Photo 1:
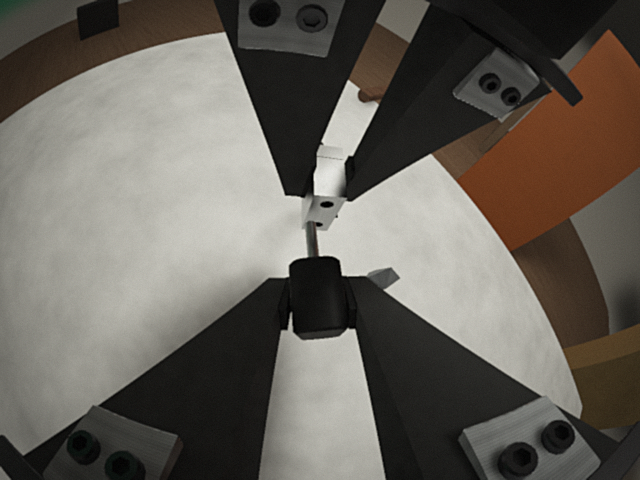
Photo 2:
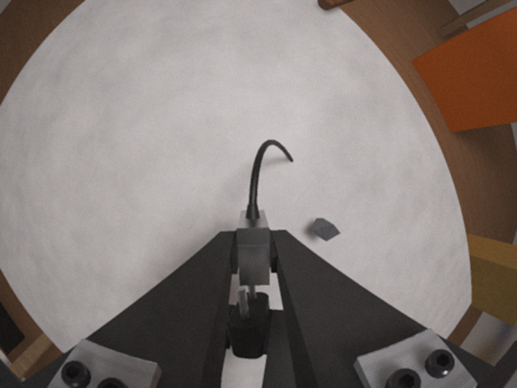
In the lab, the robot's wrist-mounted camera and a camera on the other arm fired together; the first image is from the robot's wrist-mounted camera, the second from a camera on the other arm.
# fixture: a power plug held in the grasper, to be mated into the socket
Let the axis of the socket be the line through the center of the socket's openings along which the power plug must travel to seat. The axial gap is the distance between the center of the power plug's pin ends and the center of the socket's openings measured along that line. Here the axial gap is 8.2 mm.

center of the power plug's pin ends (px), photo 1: [310, 234]
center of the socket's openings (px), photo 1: [321, 215]
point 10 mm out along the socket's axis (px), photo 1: [322, 236]
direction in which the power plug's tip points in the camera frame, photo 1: [-0.10, -0.89, 0.44]
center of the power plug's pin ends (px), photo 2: [246, 280]
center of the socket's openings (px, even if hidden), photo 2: [254, 268]
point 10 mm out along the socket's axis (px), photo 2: [254, 284]
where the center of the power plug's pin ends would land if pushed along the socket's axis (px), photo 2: [245, 266]
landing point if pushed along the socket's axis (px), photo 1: [310, 216]
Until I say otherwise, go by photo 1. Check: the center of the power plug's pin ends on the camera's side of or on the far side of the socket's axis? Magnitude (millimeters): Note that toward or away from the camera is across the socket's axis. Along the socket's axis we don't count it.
far side, 0.9 mm
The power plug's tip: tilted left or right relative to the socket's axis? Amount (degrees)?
left, 4 deg
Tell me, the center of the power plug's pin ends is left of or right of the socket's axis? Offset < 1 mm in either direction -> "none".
left
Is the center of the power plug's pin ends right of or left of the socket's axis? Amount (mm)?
left, 4.7 mm
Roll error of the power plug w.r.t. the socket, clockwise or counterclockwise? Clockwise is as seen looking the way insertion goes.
counterclockwise
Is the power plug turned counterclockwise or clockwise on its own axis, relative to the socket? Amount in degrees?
counterclockwise, 12 deg
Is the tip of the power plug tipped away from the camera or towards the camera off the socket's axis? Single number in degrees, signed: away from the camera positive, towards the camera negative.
5
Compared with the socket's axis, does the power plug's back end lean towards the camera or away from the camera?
towards
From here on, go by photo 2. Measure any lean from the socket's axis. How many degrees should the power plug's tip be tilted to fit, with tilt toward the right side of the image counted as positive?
3°
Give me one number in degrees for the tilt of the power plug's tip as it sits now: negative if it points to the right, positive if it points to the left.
+3°
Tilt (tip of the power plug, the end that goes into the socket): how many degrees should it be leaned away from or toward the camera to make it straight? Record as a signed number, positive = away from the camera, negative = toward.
-6°
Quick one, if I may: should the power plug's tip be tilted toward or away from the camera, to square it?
Toward
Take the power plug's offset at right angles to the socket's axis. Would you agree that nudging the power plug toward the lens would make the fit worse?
No
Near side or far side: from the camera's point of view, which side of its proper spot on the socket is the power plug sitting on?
Far side
